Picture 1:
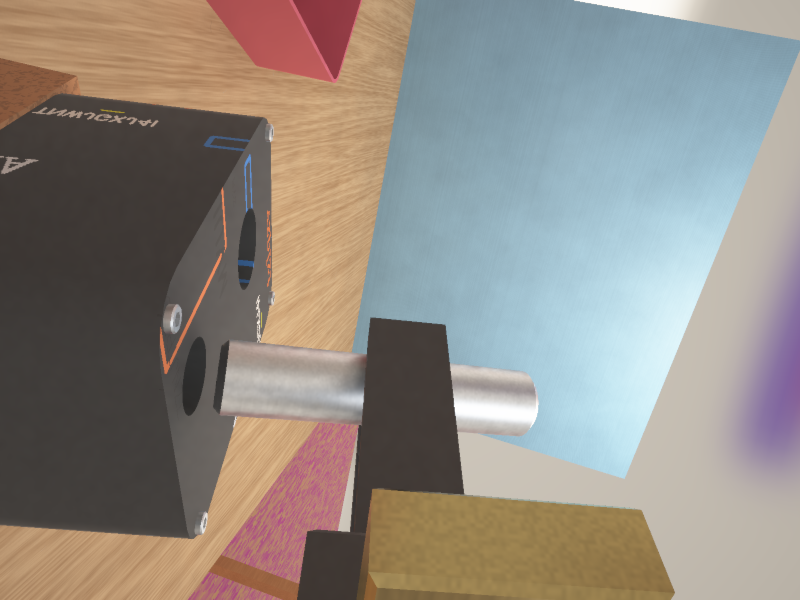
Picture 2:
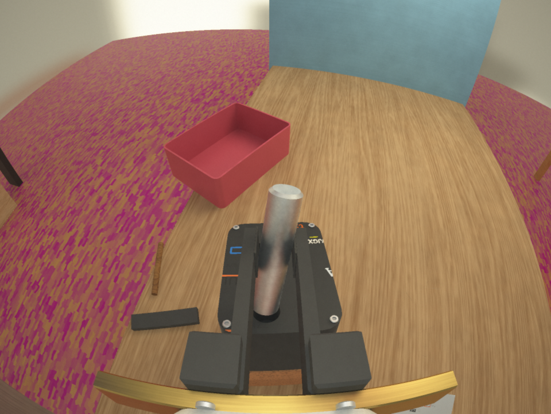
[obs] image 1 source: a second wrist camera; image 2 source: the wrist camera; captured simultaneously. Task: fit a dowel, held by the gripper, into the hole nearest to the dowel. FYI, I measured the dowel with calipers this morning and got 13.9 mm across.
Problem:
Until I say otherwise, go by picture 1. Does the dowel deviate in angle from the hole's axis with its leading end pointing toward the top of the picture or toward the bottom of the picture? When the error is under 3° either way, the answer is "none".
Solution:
none

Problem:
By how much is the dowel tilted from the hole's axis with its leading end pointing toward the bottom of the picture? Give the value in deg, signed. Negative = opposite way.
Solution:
0

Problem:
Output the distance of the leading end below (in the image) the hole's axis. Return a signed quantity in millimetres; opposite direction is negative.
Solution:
-0.3

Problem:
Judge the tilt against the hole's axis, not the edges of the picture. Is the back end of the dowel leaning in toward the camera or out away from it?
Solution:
away
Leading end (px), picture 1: (217, 376)
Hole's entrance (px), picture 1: (195, 375)
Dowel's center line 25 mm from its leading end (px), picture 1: (349, 388)
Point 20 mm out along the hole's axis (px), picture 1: (304, 385)
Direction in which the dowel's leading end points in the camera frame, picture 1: [-0.95, -0.13, -0.29]
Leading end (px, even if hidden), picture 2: (264, 307)
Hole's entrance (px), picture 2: (266, 311)
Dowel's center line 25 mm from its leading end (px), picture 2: (271, 268)
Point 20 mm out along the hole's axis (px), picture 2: (265, 287)
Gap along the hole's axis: 4.2 mm
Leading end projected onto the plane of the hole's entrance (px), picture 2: (264, 311)
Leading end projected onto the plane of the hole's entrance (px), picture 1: (194, 374)
